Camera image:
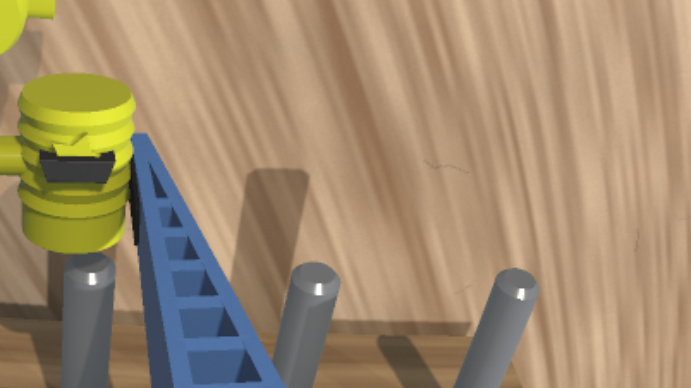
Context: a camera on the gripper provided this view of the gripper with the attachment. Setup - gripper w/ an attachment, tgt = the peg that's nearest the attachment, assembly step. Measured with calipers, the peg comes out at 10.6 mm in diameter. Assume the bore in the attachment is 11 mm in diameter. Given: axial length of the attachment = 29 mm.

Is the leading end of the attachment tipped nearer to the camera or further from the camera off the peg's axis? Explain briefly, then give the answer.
If it were straight, the attachment would be seen about 54° from end-on
It's seen about 60° from end-on
Its back end leans 60 - 54 = 6° further from the camera, so its leading end points nearer to the camera
Final answer: nearer

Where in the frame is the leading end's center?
[73, 228]

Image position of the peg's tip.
[90, 261]

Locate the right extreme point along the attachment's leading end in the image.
[124, 229]

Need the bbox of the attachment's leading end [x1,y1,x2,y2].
[22, 204, 124, 254]

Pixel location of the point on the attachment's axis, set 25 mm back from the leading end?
[76, 111]

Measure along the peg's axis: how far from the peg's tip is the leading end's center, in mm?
7.4 mm

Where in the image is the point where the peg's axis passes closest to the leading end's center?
[91, 232]

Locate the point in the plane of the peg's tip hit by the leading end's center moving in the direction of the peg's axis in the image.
[72, 257]

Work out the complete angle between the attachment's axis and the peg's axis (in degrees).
6 deg
